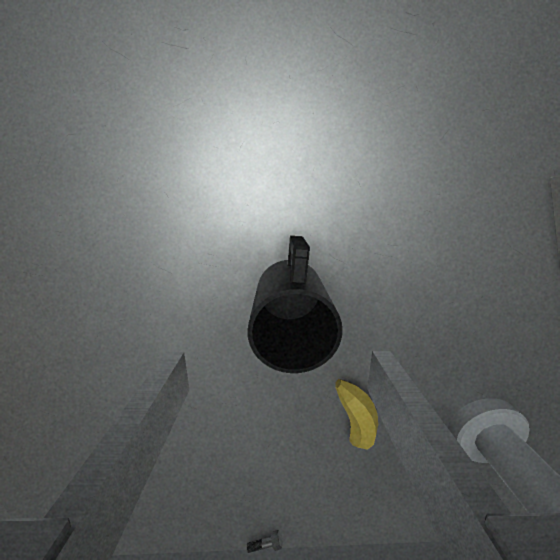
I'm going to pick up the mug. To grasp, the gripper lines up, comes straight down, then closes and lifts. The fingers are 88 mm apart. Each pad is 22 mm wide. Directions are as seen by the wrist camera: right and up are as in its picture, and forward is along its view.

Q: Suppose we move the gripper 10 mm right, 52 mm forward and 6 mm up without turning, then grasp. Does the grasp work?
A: No

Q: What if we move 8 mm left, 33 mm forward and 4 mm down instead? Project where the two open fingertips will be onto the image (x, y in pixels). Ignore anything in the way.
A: (194, 357) and (336, 356)

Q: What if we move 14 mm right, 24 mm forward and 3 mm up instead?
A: (227, 349) and (377, 348)

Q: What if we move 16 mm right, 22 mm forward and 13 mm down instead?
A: (230, 378) and (382, 378)

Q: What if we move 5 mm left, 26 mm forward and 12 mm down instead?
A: (197, 374) and (345, 373)

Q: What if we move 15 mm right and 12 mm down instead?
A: (218, 394) and (399, 393)

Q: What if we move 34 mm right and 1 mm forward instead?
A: (257, 369) and (436, 368)
